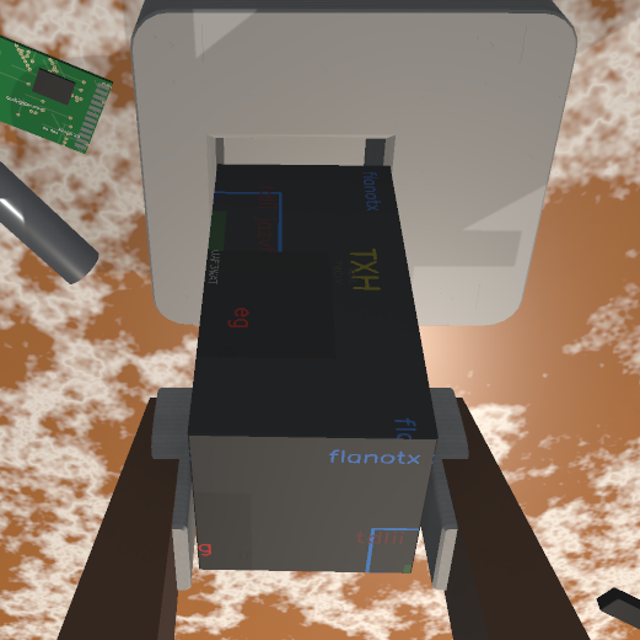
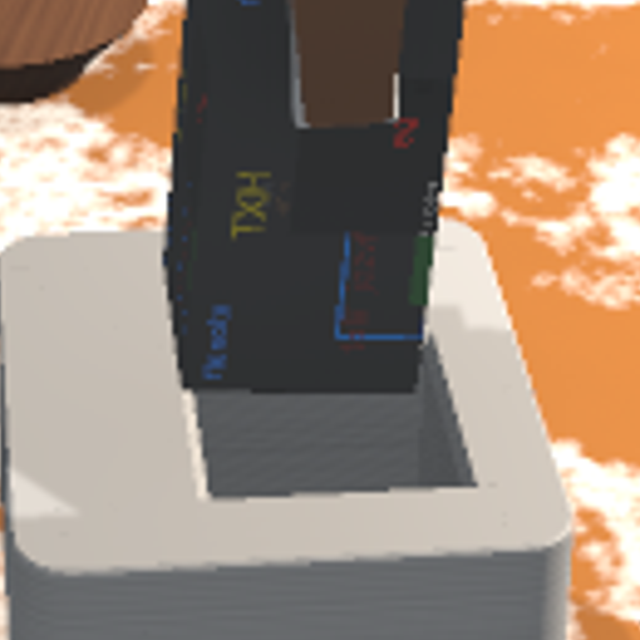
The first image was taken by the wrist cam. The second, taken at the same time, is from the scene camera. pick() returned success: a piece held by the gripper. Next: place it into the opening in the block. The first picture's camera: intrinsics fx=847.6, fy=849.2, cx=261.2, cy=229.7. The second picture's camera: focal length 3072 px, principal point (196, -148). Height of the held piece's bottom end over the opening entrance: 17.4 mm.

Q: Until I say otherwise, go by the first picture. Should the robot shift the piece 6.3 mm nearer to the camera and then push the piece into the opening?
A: No. That move goes the wrong way. Swing the piece's tail end 4 degrees nearer to the camera, pivoting on its tip. Shift the piece 6.3 mm further from the camera. Then push it straight in.
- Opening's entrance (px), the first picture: (298, 214)
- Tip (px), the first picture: (301, 232)
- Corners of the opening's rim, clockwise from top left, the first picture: (214, 141), (386, 142), (374, 279), (219, 279)
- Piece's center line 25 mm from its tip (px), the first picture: (303, 305)
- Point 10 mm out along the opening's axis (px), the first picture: (299, 236)
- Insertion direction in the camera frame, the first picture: [0.01, -0.56, 0.83]
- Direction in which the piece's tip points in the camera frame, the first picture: [0.02, -0.62, 0.79]
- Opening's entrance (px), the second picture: (320, 412)
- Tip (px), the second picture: (285, 327)
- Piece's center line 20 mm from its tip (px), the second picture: (296, 224)
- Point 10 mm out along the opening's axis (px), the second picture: (321, 362)
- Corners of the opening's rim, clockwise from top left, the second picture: (187, 349), (423, 338), (463, 479), (209, 492)
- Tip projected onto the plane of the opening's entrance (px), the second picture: (283, 414)
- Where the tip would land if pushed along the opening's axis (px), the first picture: (298, 193)
